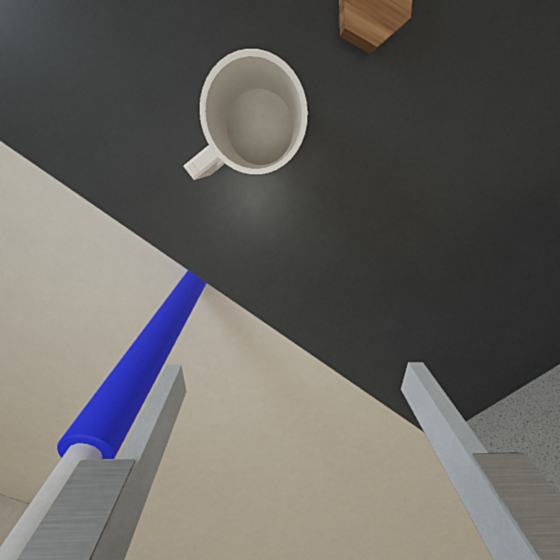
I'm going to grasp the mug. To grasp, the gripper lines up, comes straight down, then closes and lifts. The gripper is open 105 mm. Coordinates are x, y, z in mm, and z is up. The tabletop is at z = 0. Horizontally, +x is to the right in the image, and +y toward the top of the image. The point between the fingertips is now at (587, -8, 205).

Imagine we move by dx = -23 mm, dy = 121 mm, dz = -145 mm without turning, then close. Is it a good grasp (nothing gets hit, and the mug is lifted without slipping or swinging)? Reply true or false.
true

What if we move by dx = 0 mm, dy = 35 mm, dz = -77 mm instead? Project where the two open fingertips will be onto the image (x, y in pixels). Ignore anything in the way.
(211, 253) and (364, 253)

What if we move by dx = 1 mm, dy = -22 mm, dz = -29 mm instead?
(205, 369) and (378, 368)

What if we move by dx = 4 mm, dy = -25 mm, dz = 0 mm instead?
(199, 414) and (402, 411)

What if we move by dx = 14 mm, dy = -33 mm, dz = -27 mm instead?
(229, 384) and (397, 383)
